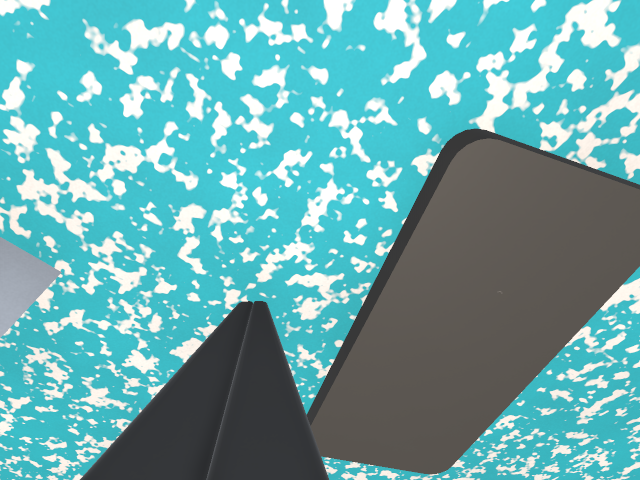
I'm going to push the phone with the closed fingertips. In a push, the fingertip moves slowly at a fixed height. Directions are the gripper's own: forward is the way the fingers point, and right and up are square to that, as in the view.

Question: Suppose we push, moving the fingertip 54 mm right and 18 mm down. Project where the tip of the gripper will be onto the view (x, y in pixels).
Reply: [405, 340]

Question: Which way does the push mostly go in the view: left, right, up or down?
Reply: right

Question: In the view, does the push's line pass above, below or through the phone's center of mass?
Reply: Through it

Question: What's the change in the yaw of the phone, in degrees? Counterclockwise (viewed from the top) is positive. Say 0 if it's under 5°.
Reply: 0

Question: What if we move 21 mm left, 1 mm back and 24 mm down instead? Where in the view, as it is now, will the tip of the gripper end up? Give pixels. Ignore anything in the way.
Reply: [204, 356]

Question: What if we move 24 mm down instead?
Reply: [260, 355]
